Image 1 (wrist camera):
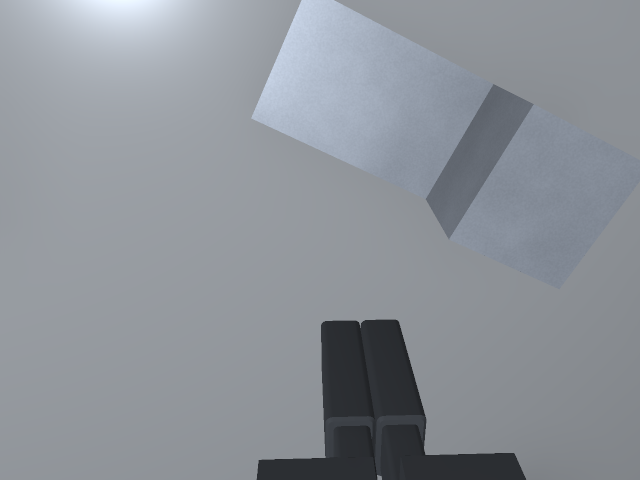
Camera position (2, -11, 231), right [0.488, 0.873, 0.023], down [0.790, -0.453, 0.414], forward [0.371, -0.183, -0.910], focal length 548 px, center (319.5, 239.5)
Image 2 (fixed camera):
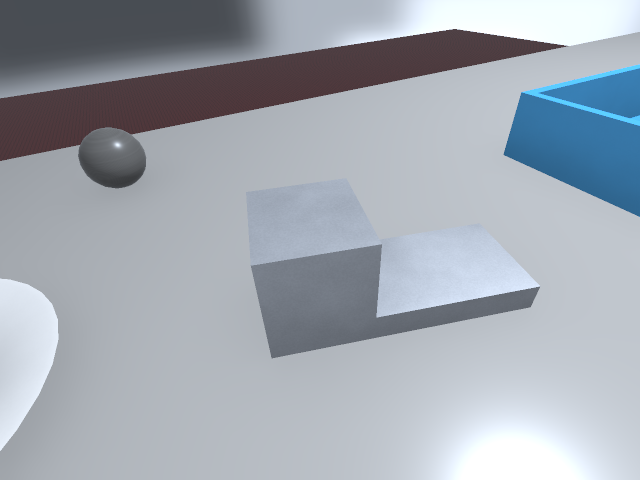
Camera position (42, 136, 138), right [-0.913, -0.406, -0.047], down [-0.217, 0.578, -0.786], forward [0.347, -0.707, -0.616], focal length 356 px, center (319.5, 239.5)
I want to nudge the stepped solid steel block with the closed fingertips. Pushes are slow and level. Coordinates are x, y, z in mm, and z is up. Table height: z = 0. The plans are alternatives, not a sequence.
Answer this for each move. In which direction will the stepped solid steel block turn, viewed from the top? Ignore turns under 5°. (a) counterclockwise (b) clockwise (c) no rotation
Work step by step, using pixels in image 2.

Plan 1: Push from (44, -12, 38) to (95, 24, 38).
Center of mass: (350, 268)
Path: (455, 223) to (324, 244)
The line of the push goes through the center of mass.
That leaves almost no lever to turn it.
Answer: c

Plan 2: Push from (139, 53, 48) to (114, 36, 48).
Center of mass: (350, 268)
Path: (198, 245) to (271, 233)
Looking along the push, its line passes 1 mm left of the center of mass.
That leaves almost no lever to turn it.
Answer: c

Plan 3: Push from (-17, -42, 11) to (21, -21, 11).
Center of mass: (350, 268)
Path: (574, 259) to (494, 266)
Looking along the push, its line passes 2 mm right of the center of mass.
That leaves almost no lever to turn it.
Answer: c
